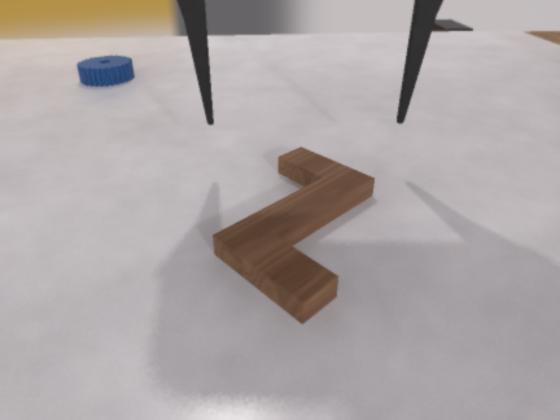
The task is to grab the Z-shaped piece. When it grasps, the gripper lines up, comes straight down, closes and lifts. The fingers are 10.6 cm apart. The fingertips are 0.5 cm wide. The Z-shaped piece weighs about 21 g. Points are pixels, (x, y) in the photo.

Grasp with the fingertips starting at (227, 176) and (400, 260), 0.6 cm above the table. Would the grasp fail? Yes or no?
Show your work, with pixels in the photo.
Way in: clear.
The fingers overlap it by 0.5 cm from their tips.
Width at the pads: 1.9 cm
Once gripped, the pads press on it head-on.
Weight: about 21 g
Center of mass: (301, 213), 0.0 cm horizontally from the middle of where it's gripped
The pads can hold that.
Answer: No
